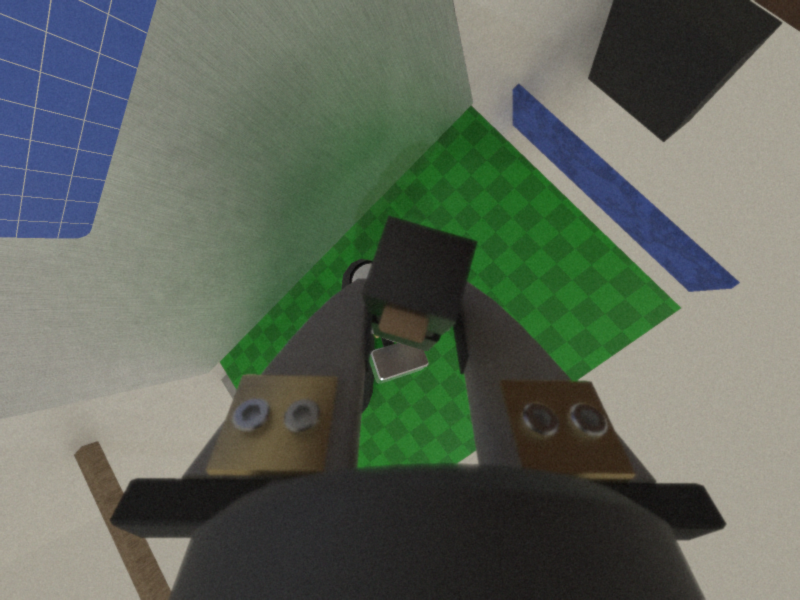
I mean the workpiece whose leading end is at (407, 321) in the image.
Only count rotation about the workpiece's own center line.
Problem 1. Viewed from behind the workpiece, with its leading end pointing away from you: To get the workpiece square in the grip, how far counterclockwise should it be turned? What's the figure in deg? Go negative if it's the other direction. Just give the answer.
16

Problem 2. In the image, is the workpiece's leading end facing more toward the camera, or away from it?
away

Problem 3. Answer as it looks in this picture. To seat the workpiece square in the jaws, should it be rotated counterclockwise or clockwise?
counterclockwise

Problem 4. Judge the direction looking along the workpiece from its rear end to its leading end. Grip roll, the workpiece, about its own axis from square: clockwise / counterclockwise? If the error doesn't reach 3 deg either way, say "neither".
clockwise

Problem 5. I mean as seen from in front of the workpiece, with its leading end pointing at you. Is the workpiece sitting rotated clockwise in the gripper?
no
